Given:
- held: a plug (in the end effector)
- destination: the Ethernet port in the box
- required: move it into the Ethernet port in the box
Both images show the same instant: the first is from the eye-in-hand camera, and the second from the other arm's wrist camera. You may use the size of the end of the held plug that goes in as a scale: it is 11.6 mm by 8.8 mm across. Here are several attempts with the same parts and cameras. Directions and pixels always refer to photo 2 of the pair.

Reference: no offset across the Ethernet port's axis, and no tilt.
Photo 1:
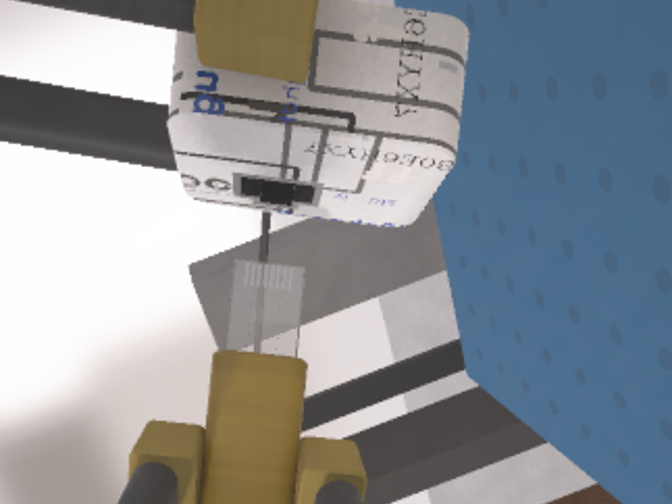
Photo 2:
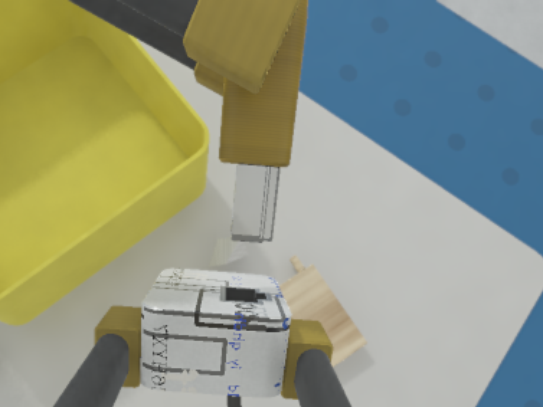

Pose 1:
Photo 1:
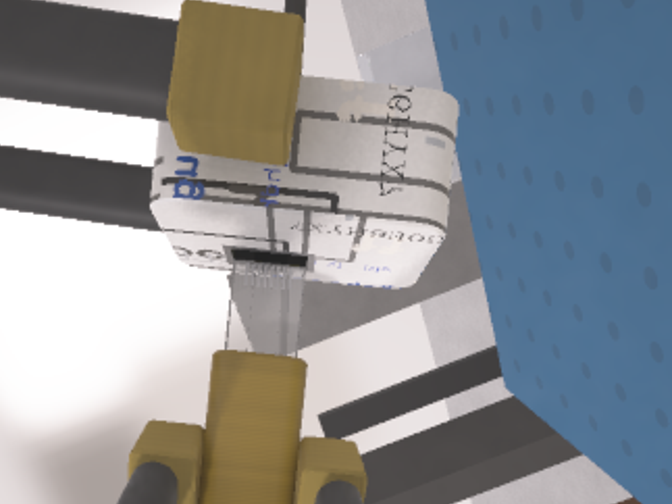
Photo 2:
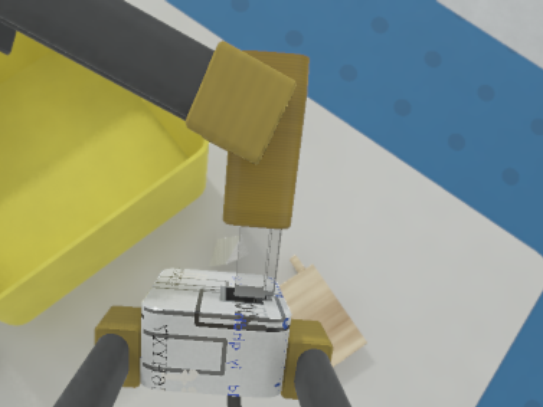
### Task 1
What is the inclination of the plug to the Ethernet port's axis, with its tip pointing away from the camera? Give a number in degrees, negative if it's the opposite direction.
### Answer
0
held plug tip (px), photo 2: (249, 291)

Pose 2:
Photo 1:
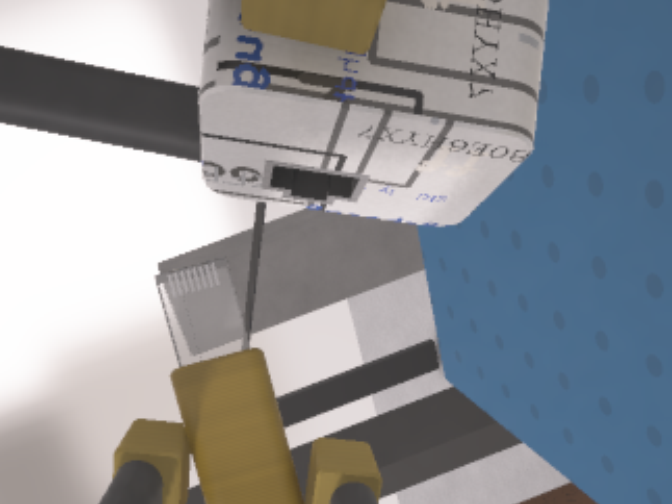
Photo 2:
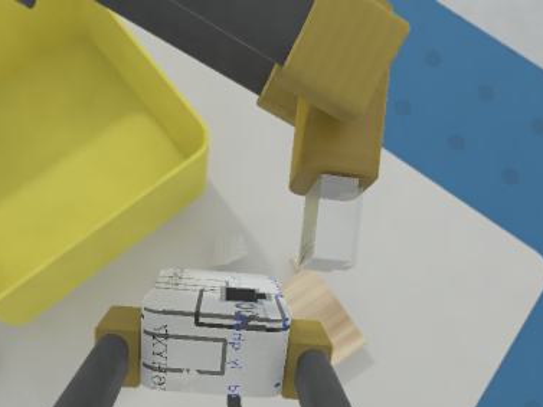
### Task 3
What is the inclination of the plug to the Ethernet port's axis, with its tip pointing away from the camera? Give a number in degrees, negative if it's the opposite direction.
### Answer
-21
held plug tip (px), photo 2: (322, 265)

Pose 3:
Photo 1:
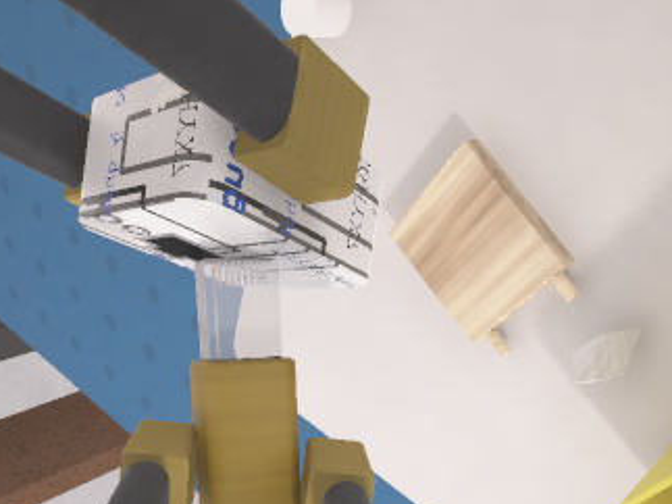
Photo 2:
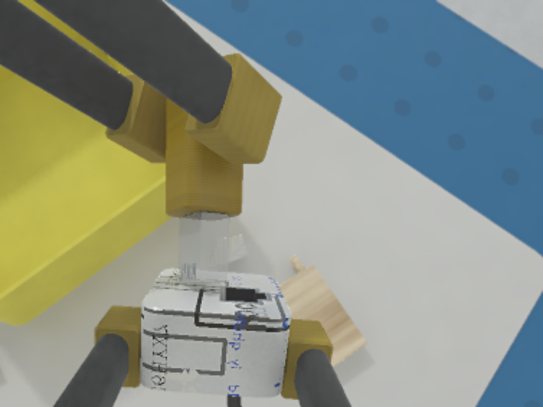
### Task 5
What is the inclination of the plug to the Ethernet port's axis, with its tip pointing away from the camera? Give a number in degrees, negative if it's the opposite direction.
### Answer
-13
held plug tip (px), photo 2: (201, 282)

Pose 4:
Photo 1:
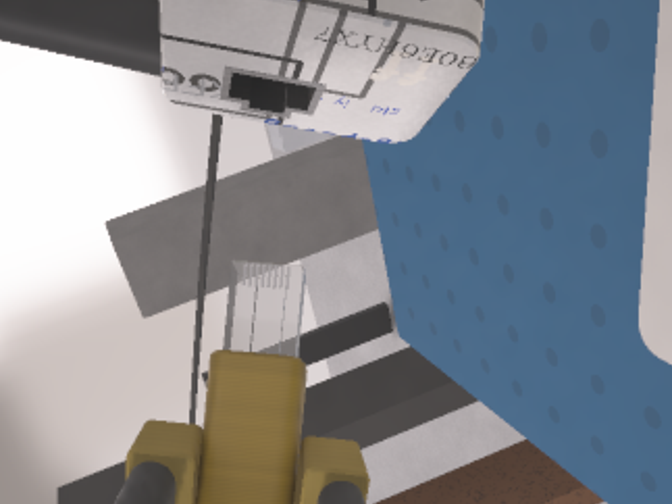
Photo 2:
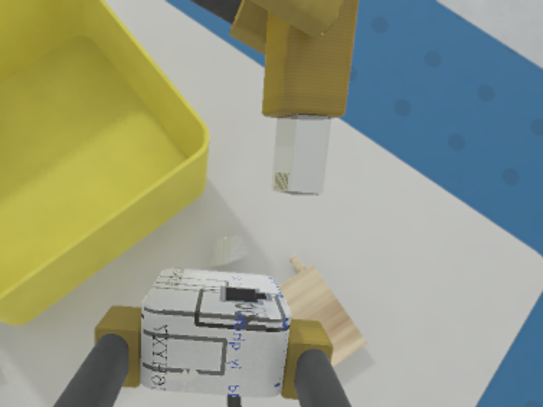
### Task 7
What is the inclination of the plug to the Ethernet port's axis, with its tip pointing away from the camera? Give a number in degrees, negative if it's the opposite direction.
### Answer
1
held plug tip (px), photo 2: (294, 192)

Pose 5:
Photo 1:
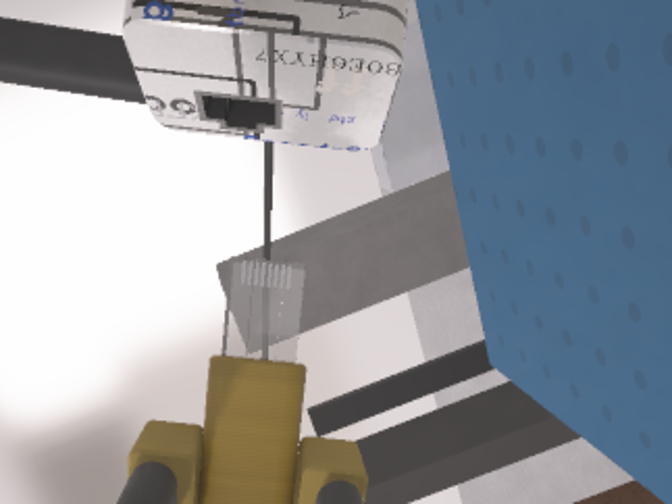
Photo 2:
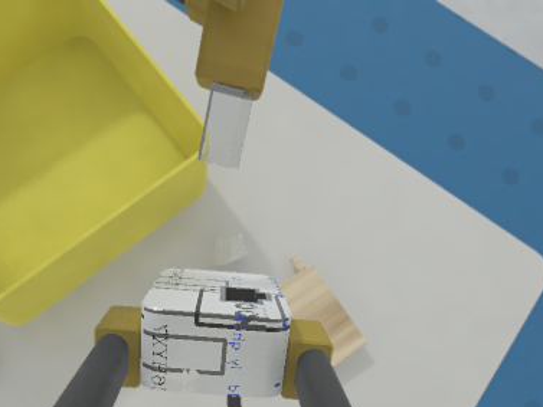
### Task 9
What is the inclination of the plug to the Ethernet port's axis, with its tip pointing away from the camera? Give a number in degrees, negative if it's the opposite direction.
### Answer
0
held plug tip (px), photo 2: (213, 163)
